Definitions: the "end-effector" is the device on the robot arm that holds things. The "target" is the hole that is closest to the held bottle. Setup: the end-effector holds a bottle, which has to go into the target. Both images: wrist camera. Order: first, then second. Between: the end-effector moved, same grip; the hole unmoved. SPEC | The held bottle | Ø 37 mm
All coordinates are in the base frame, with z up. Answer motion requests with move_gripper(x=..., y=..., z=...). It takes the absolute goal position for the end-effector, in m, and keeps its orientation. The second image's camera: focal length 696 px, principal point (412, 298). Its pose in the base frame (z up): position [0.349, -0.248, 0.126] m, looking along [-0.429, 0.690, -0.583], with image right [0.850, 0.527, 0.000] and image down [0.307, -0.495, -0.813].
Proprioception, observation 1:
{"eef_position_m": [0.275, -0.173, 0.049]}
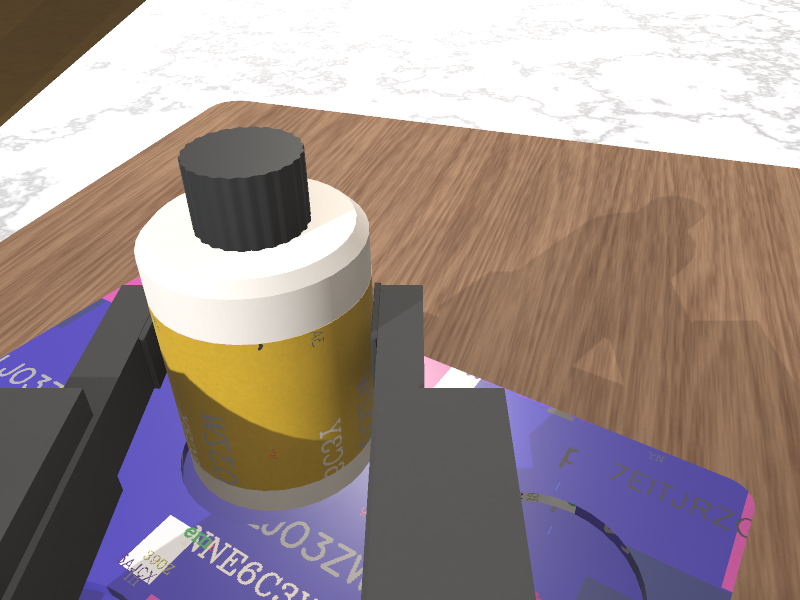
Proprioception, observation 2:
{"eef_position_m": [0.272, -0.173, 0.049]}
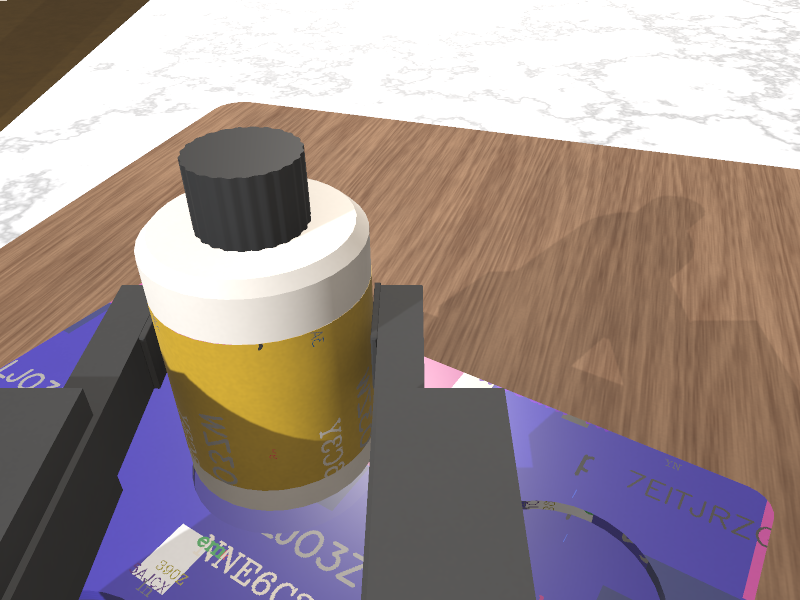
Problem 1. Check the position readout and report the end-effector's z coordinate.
0.049
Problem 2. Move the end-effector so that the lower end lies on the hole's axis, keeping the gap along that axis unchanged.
move_gripper(x=0.272, y=-0.173, z=0.049)
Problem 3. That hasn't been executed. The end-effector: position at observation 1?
[0.275, -0.173, 0.049]
